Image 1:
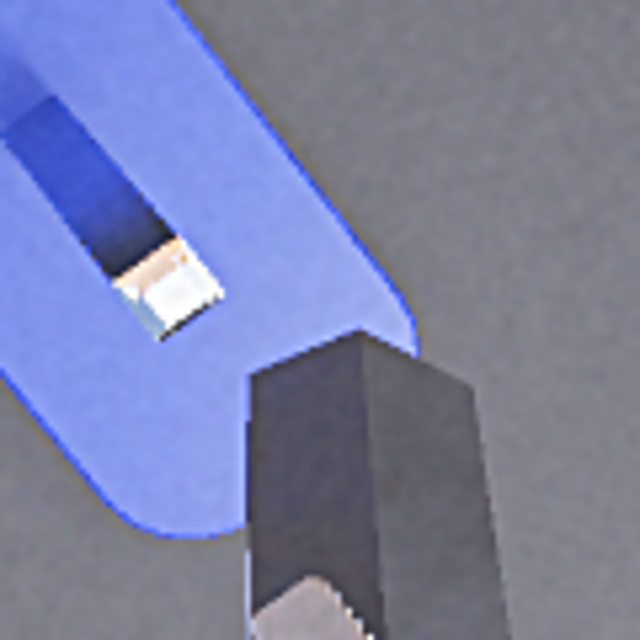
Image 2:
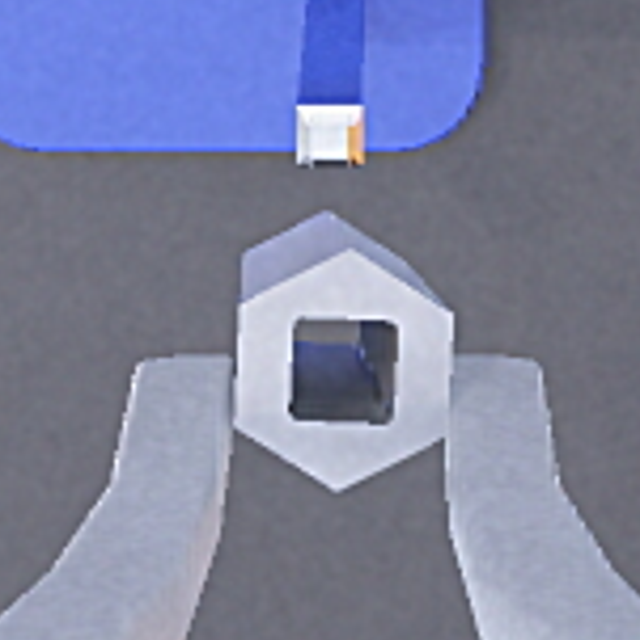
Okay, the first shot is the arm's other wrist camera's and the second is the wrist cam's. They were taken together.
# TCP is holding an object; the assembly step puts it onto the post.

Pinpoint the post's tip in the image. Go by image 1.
(174, 297)
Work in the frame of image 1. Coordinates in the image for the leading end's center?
(356, 429)
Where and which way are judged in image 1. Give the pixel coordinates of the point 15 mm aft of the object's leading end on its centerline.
(367, 564)
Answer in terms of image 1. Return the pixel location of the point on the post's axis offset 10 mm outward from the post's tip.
(215, 348)
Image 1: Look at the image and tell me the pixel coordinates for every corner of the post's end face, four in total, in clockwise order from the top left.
(127, 292), (182, 252), (221, 301), (166, 341)
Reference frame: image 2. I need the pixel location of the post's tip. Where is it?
(329, 141)
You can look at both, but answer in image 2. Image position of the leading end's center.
(321, 303)
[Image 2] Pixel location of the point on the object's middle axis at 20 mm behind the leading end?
(330, 329)
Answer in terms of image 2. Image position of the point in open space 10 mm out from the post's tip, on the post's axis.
(327, 179)
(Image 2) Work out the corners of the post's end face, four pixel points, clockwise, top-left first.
(302, 115), (356, 115), (356, 166), (303, 166)
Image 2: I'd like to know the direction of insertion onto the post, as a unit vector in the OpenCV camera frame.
[-0.01, -0.45, 0.89]
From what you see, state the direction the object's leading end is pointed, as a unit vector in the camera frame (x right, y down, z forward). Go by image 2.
[-0.06, -0.13, 0.99]
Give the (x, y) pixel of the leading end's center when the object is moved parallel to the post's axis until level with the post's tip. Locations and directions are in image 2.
(327, 177)
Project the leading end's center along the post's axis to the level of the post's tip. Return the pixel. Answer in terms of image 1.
(217, 269)
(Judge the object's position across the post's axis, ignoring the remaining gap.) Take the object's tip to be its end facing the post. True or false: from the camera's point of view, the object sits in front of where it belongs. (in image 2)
False
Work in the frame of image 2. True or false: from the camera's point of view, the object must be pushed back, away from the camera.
False
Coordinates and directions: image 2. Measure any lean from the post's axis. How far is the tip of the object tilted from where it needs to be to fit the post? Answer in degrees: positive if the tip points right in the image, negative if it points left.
-2°
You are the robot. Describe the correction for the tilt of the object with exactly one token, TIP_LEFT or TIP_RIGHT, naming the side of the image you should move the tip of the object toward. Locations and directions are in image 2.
TIP_RIGHT
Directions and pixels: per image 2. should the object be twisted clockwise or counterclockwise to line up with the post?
counterclockwise
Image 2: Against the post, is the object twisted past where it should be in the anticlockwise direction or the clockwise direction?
clockwise
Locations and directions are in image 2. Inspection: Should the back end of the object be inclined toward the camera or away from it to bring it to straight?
The back end should be inclined 19° away from the camera.
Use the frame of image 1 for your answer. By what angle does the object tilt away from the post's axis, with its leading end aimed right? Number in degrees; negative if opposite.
17
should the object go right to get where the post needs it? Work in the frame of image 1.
no
